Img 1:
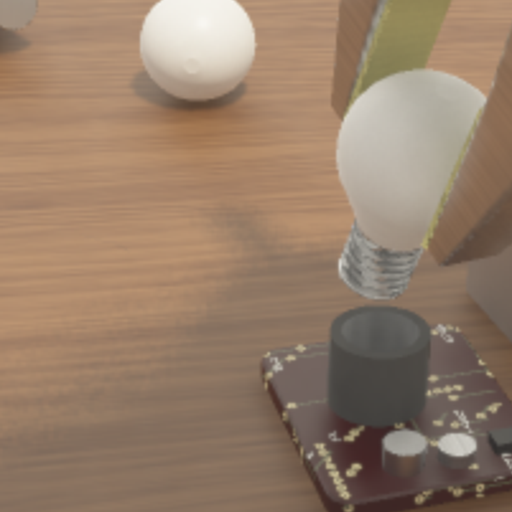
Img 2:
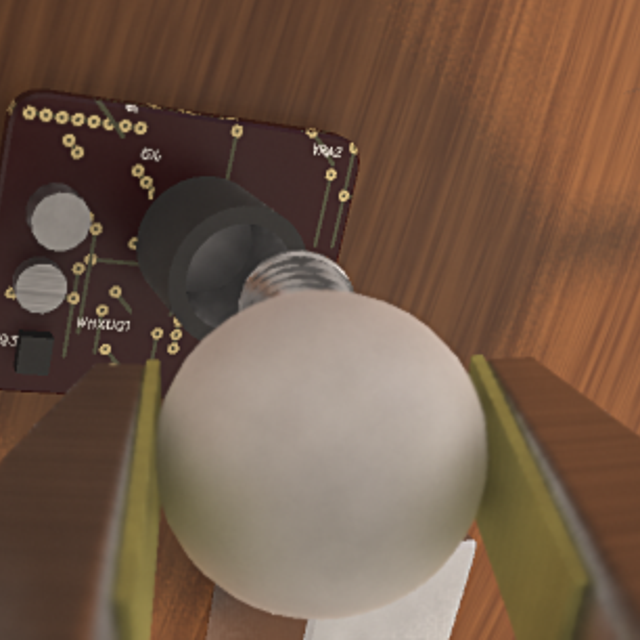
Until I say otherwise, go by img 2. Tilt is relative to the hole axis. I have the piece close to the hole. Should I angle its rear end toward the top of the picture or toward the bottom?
Top
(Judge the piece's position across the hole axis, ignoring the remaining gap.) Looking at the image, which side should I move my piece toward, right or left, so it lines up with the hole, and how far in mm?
Left, 3.1 mm
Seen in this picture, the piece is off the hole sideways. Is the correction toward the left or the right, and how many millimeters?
Toward the left, 3.1 mm
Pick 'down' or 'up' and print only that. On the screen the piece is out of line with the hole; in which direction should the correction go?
down
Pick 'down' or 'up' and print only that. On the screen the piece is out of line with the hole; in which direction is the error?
up
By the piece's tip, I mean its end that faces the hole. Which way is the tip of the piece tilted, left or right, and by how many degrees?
Right, 19.9 degrees
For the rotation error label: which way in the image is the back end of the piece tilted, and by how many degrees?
Left, 19.9°
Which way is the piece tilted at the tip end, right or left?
Right
